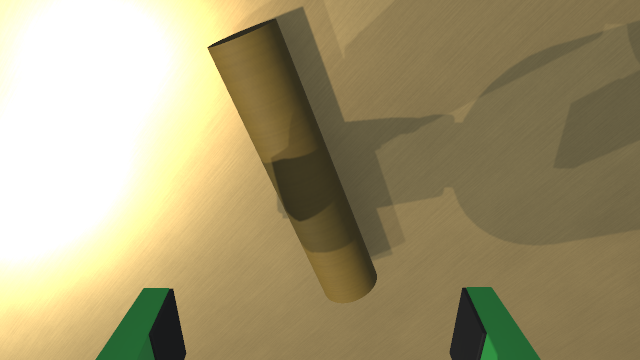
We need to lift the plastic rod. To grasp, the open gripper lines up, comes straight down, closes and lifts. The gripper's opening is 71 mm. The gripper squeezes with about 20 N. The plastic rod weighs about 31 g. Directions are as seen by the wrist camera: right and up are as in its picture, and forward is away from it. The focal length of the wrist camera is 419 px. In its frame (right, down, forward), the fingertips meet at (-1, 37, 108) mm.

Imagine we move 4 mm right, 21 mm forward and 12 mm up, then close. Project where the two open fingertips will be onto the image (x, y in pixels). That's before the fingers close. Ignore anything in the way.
(214, 261) and (445, 261)

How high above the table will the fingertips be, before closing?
32 mm

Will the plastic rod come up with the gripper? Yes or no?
No

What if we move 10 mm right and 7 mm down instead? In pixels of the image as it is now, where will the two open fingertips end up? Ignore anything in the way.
(219, 350) and (493, 349)

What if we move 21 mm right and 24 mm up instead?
(261, 227) and (535, 226)
